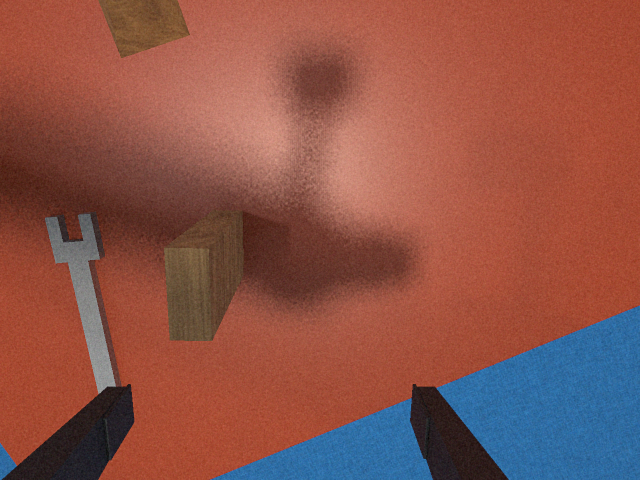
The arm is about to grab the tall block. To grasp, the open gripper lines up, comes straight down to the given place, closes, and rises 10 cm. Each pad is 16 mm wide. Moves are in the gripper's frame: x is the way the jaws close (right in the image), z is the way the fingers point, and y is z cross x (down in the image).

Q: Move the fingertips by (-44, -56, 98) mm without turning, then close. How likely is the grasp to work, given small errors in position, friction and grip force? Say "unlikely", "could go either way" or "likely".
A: could go either way
